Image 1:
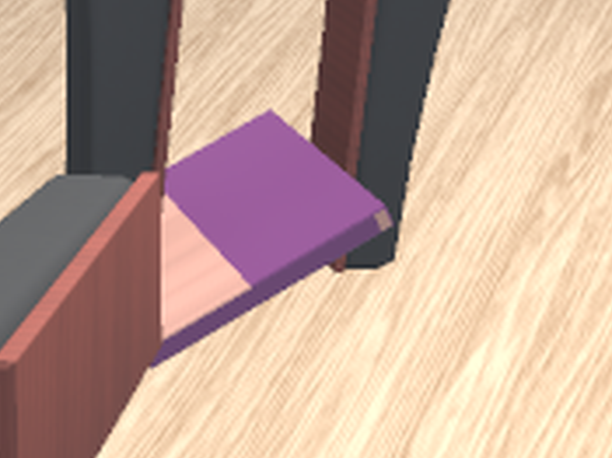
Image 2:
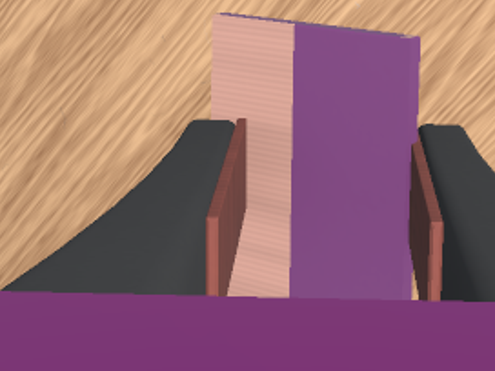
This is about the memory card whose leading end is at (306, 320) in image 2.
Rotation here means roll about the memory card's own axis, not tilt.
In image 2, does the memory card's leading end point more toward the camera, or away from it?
away
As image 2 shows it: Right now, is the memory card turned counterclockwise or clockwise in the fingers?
clockwise
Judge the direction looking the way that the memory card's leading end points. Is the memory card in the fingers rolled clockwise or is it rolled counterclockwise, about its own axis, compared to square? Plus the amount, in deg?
32 degrees clockwise
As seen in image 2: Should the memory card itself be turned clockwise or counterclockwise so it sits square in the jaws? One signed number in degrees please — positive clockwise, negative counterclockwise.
-32
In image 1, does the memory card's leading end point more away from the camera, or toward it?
toward
